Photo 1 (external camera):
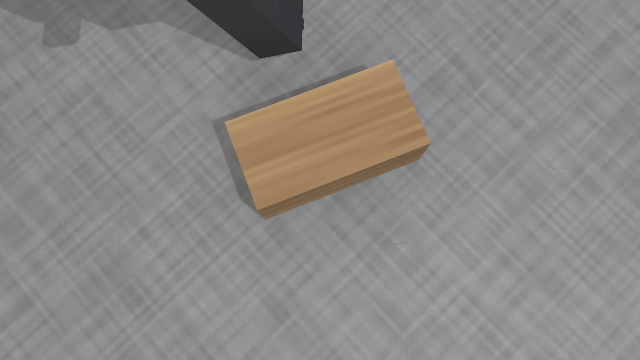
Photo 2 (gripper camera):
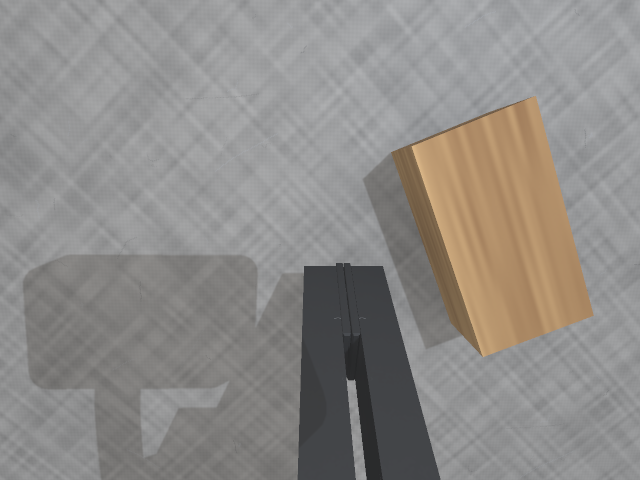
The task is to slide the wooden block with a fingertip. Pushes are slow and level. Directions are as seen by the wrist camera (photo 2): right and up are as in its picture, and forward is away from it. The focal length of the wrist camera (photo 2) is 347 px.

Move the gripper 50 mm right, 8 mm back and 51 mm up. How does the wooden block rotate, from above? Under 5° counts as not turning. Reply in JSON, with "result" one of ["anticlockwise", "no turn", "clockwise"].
{"result": "clockwise"}
